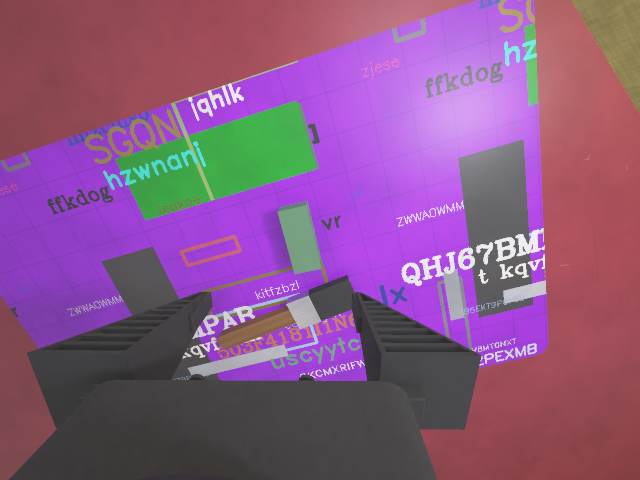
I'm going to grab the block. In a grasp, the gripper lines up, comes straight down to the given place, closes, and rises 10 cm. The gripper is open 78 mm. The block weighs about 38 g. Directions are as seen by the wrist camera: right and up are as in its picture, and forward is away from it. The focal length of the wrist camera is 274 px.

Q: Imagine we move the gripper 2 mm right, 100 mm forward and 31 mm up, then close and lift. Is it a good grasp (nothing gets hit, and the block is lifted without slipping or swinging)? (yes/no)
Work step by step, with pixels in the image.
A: Open fingertips: [257, 242] and [341, 242]
Their height above the table: 29 mm
Way in: clear.
Between the pads: nothing. They close 4 mm short of it.
Answer: no
